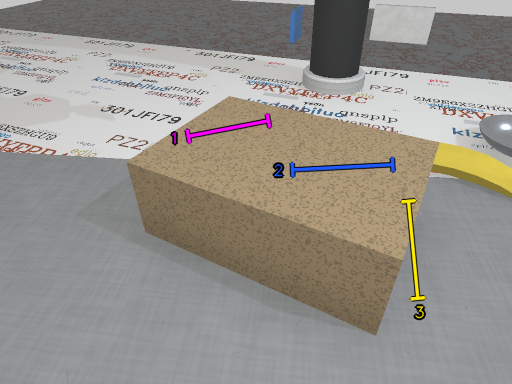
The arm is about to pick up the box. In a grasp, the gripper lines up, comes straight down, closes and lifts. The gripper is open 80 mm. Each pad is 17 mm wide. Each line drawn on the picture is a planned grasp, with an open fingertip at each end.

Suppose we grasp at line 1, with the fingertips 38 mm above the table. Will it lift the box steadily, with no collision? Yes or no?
No
